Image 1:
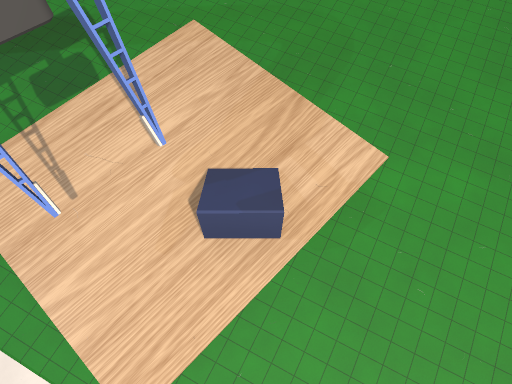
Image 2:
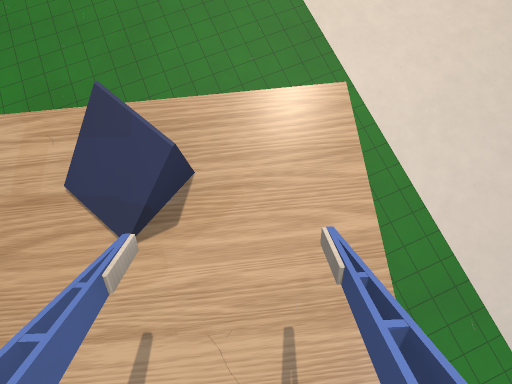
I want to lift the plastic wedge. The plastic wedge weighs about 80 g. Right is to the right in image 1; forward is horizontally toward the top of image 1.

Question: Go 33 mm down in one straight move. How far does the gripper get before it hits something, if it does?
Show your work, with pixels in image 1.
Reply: Path of the gripper's tip: [112, 177] to [126, 200]
Height above the table: 61 mm to 29 mm
Nothing is in the way.
Answer: All the way
